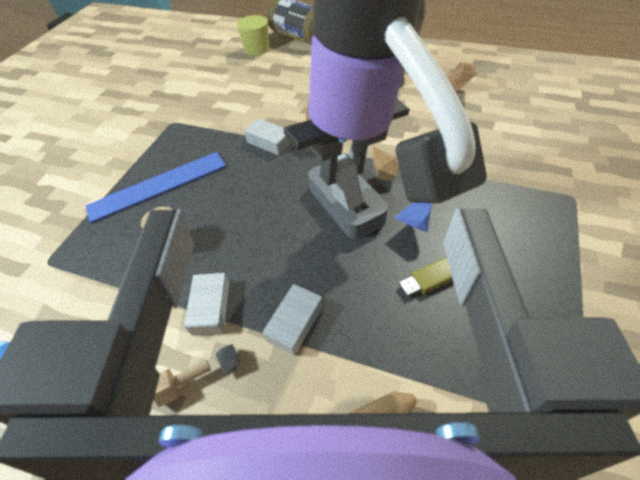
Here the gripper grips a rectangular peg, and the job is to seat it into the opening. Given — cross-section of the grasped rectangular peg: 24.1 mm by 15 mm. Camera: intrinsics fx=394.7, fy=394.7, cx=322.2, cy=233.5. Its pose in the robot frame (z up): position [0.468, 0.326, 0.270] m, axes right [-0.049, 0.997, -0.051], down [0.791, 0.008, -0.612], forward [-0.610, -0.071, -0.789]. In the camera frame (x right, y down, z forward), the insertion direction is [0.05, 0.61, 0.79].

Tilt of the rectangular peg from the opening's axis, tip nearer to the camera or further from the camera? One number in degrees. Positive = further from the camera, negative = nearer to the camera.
-3
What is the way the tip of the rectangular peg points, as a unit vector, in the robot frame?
[0.04, 0.19, -0.98]
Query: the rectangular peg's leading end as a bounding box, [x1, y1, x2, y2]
[335, 189, 362, 211]
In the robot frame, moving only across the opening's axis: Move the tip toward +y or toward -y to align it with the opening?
+y
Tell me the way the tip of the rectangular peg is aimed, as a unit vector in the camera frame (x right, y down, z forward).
[0.24, 0.64, 0.73]
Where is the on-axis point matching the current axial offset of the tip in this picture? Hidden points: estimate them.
(354, 196)
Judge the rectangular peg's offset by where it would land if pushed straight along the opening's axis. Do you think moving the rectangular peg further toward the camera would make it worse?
Yes
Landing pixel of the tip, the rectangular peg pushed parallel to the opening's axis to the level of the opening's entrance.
(348, 205)
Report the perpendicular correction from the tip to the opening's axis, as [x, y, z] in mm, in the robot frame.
[-3.6, 4.9, 0.0]
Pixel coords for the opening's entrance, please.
(354, 202)
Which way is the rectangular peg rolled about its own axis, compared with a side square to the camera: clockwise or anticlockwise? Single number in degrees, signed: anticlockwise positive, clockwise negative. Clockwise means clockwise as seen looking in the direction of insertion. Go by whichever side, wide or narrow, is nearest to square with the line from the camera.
22
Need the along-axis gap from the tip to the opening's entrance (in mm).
7 mm
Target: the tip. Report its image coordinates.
(348, 200)
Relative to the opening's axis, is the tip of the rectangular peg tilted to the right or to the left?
right
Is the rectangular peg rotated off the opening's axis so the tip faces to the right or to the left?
right
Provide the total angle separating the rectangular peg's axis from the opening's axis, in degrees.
11 degrees
